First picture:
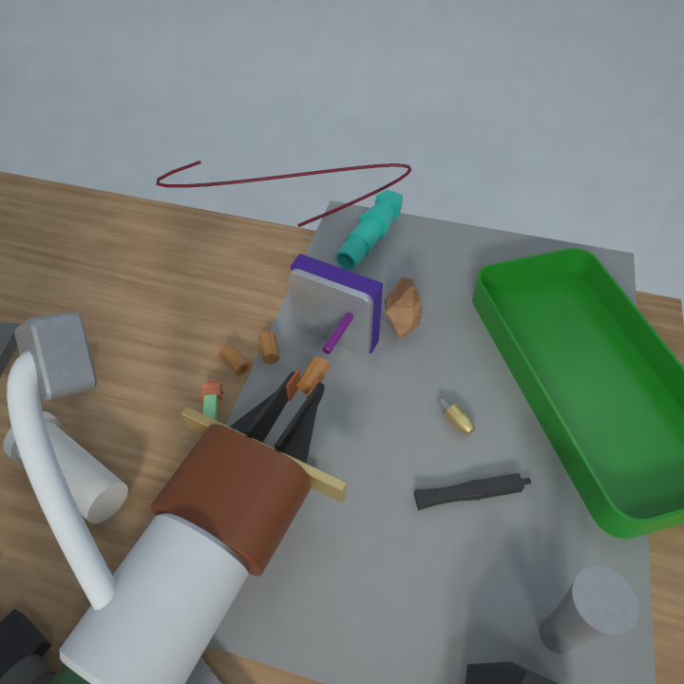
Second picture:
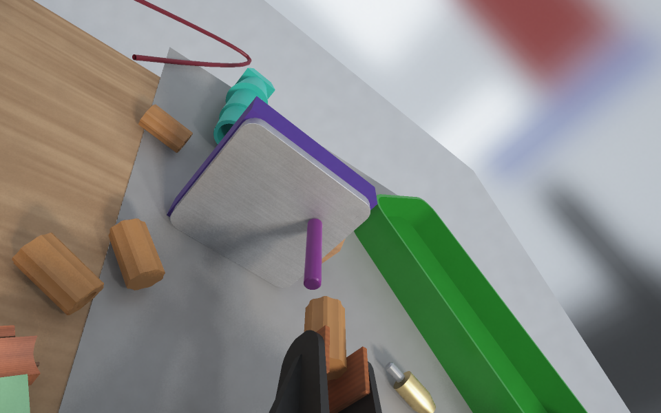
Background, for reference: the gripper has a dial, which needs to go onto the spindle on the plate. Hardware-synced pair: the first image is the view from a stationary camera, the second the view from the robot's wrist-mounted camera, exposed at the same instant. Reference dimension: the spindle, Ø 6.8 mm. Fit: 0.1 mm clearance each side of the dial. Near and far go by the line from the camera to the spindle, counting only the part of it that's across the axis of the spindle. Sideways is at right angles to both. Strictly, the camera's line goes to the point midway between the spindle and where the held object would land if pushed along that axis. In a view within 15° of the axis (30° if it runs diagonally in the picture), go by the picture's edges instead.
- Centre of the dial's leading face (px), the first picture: (321, 362)
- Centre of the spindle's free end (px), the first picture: (326, 351)
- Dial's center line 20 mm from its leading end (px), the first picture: (308, 384)
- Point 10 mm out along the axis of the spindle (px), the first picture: (319, 361)
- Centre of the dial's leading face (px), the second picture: (325, 308)
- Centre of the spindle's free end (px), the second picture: (312, 284)
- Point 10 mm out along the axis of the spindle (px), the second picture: (311, 304)
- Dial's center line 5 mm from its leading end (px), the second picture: (324, 320)
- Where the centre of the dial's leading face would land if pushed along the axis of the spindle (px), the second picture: (325, 283)
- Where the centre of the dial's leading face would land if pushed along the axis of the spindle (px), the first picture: (329, 349)
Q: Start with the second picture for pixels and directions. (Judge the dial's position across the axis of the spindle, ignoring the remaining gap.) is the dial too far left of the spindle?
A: no
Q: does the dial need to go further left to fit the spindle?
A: yes
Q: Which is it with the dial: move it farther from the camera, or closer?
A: Move it farther from the camera, 0.9 mm.
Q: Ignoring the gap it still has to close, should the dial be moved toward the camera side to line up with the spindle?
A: No
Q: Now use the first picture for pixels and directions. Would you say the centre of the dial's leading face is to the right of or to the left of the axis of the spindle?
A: Right
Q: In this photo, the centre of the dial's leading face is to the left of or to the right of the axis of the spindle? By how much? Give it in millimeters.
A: Right, 1.7 mm
